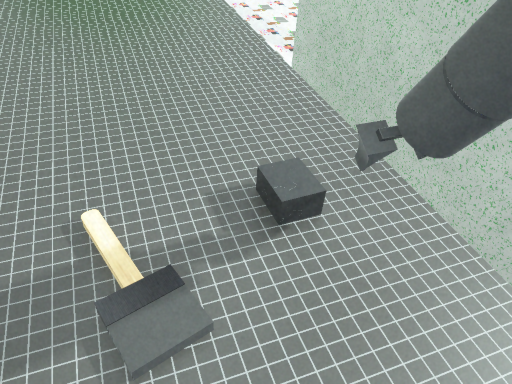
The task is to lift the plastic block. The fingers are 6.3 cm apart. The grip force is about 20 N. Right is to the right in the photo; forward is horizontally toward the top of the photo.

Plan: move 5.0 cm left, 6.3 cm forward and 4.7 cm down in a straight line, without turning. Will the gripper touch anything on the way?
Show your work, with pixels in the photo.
Path of the gripper's tip: (388, 157) to (321, 156)
Height above the table: 7.9 cm to 3.2 cm
After 8.3 cm, a finger hits the plastic block at (305, 167).
Answer: Yes.
